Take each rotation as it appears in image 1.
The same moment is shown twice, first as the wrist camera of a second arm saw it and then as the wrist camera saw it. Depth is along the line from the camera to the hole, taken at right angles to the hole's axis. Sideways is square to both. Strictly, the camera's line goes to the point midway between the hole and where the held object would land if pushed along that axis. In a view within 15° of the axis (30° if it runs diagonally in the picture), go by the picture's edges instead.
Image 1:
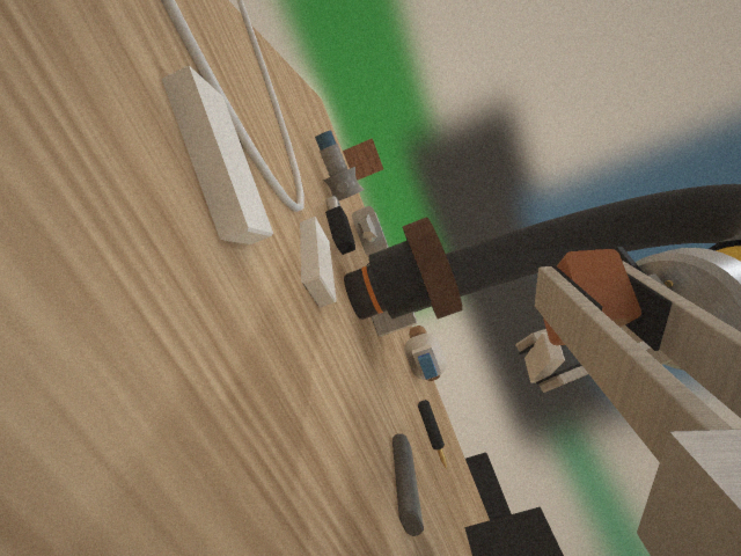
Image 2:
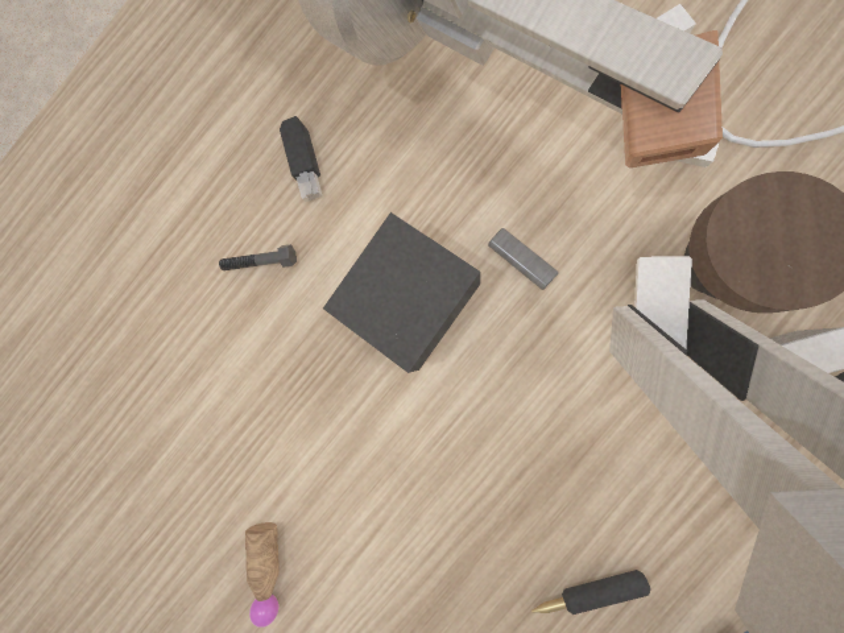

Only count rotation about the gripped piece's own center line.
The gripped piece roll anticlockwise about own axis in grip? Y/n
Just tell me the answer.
no
